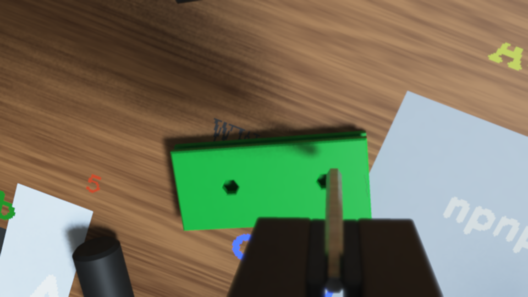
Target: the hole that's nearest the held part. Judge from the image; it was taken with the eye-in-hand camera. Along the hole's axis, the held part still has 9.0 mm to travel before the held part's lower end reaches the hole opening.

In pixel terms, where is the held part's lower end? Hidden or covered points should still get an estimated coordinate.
(334, 174)
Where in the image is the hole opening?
(324, 181)
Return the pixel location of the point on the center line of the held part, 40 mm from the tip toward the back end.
(334, 267)
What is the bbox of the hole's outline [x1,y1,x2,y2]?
[316, 174, 333, 188]
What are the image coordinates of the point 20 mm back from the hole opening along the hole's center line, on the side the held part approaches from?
(323, 217)
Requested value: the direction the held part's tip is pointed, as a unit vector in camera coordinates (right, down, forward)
[0.10, -0.35, 0.93]
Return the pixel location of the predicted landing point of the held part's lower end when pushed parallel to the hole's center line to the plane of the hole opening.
(334, 160)
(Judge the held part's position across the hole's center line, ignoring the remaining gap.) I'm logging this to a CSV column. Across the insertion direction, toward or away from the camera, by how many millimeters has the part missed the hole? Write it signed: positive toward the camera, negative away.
6
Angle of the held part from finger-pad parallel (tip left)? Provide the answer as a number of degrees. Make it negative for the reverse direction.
0
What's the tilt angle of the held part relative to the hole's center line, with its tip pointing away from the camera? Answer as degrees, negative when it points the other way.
-1
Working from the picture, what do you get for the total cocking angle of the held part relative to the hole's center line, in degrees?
1°
